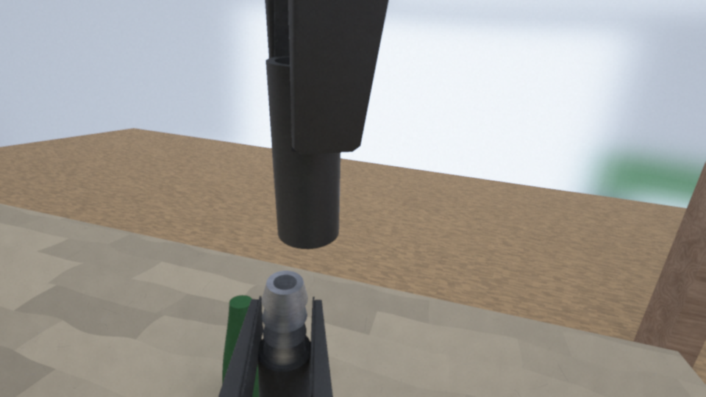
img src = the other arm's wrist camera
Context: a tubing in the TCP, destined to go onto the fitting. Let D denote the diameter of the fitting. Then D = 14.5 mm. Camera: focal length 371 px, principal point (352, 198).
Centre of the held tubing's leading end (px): (308, 231)
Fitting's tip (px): (285, 282)
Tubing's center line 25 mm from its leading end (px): (306, 158)
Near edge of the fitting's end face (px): (284, 294)
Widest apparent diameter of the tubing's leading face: 61 px
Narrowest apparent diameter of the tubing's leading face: 33 px
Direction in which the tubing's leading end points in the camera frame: [-0.04, 0.88, 0.47]
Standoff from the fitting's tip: 13 mm
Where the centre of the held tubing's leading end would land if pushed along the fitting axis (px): (307, 265)
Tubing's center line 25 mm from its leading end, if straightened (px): (311, 157)
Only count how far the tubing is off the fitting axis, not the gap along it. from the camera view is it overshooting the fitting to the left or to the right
to the right
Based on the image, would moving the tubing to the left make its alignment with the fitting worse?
No
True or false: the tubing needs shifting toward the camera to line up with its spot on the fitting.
True
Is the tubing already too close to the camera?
No
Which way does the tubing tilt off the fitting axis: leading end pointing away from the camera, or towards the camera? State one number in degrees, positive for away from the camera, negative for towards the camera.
1
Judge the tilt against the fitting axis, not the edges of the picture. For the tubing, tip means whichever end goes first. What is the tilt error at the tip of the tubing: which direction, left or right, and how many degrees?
Right, 3°
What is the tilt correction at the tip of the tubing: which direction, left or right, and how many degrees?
Left, 3°
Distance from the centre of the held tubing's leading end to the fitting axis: 11 mm
